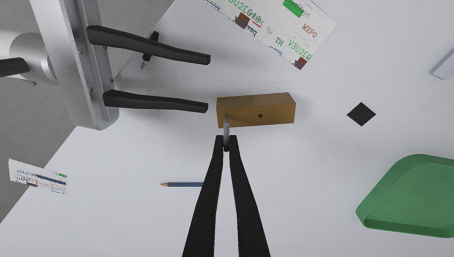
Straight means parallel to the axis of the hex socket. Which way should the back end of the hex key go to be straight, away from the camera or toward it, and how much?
Away from the camera, 3.3 degrees.

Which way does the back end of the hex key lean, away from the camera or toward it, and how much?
Toward the camera, 3.3 degrees.

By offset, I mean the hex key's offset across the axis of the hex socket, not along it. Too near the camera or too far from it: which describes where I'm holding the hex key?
Too near the camera.

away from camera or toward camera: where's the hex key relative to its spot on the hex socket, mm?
toward camera, 8.9 mm

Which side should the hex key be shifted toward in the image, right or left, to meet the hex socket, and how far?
Right, 41.2 mm

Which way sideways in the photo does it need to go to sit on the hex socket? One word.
right
